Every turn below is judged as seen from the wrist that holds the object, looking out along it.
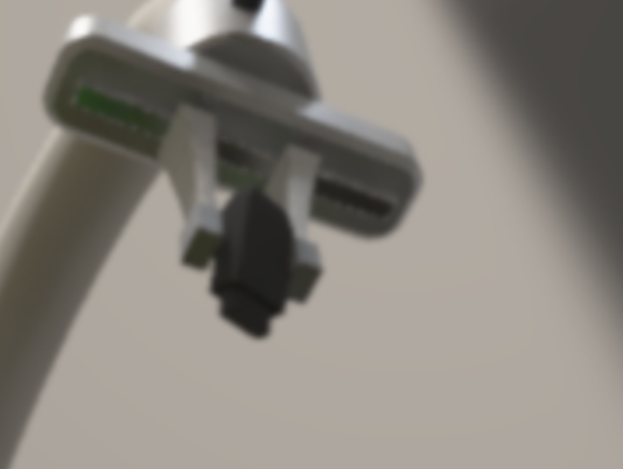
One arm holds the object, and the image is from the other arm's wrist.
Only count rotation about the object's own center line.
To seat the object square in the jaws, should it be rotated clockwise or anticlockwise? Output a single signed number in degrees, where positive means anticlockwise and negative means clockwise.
-26
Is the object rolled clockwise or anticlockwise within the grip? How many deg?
26 degrees anticlockwise
